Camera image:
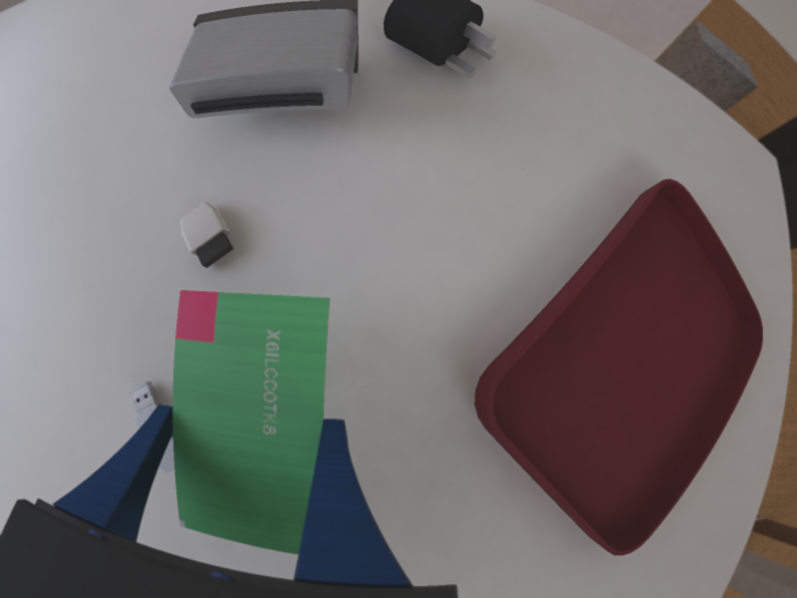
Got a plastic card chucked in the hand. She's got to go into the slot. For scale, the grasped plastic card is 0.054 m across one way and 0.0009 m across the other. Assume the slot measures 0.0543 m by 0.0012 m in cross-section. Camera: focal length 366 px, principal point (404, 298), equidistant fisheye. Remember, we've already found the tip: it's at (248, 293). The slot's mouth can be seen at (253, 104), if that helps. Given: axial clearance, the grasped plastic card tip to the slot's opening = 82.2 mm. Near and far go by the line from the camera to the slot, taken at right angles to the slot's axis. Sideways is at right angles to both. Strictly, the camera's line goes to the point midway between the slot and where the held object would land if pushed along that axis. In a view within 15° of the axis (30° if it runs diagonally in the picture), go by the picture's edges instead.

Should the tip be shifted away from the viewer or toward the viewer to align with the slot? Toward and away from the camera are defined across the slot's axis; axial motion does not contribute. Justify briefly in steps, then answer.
Tip at (248, 293), slot at (253, 104)
Gap along the axis ≈ 82.2 mm
Pushed straight in, it lands at (280, 86)
Its miss has a component of 22.5 px toward the viewer
Scale that way ≈ 1.46 px/mm
Offset = 22.5 / 1.46 = 15.4 mm
Final answer: Away
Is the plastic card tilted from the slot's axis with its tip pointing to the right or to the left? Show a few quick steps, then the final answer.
Tip at (248, 293)
50 mm back along its center line: (241, 448)
If it were straight, that would be at (246, 449)
The difference has a component of 5.3 px to the left
At about 3.04 px/mm, that's 5.3 / 3.04 = 1.7 mm
Its rear end leans asin(1.7 / 50) = 2° that way, so its tip points to the right
Final answer: Right
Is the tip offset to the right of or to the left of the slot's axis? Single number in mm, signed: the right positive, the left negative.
9.0
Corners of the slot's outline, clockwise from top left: (199, 109), (313, 100), (313, 102), (200, 110)
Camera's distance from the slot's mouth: 16.6 cm
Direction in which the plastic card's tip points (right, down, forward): [0.05, -0.99, 0.15]
